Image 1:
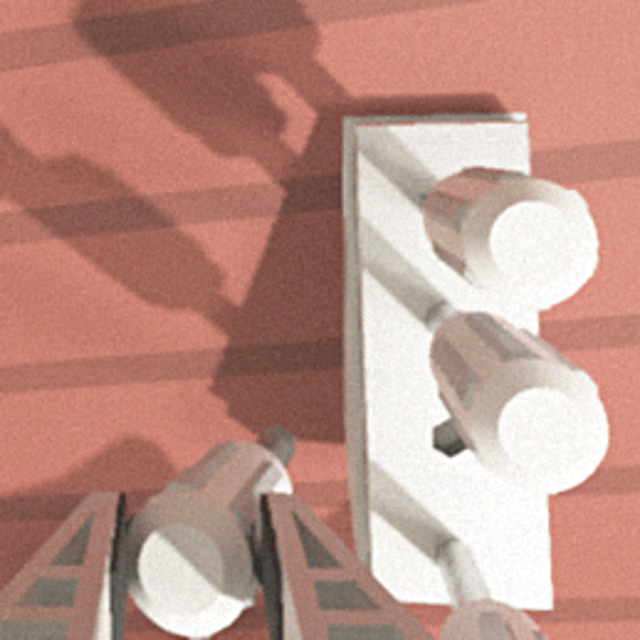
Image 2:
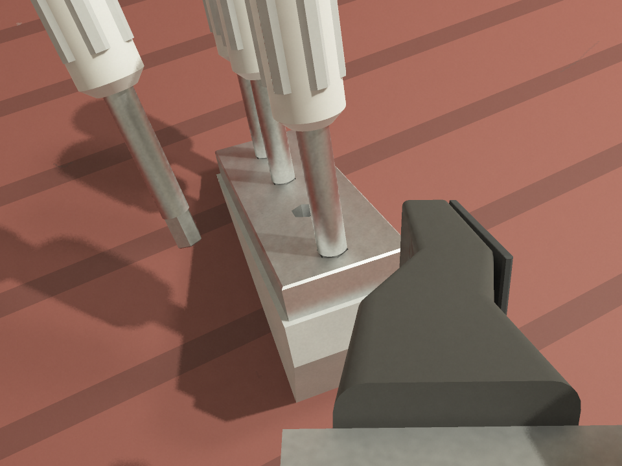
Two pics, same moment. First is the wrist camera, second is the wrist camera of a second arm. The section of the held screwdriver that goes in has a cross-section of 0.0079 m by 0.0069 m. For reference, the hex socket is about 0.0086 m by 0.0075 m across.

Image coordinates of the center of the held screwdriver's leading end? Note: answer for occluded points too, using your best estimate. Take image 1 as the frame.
(278, 443)
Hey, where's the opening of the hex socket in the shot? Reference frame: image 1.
(449, 438)
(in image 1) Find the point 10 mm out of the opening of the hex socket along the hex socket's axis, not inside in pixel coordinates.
(457, 452)
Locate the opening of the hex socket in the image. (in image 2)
(305, 210)
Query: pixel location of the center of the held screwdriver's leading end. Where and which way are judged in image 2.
(190, 242)
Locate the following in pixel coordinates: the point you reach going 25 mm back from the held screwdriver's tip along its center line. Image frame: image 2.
(152, 163)
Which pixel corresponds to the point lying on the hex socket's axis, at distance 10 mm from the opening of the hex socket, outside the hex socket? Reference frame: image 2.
(299, 181)
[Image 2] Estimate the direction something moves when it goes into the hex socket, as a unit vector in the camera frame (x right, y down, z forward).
[0.16, 0.84, 0.53]
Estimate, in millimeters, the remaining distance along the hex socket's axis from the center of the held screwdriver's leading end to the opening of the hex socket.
1.9 mm
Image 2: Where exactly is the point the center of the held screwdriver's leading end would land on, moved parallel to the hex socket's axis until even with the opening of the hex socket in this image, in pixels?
(191, 247)
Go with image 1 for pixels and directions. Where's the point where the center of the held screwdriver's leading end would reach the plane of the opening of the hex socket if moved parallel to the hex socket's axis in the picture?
(278, 441)
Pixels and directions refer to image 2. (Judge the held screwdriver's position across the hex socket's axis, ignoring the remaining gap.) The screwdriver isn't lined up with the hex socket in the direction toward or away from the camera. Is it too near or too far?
Too near
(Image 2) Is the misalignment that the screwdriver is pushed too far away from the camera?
No
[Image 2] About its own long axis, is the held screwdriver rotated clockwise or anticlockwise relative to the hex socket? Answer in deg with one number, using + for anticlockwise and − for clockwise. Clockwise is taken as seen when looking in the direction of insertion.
0
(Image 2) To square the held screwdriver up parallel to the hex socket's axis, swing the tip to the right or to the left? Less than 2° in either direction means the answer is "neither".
left
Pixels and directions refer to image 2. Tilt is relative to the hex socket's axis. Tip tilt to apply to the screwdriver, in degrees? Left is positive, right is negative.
+8°
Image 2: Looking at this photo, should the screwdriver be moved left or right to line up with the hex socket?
It should be moved right.
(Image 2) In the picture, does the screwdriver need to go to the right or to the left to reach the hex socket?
It needs to go to the right.
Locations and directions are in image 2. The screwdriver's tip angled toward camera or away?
toward
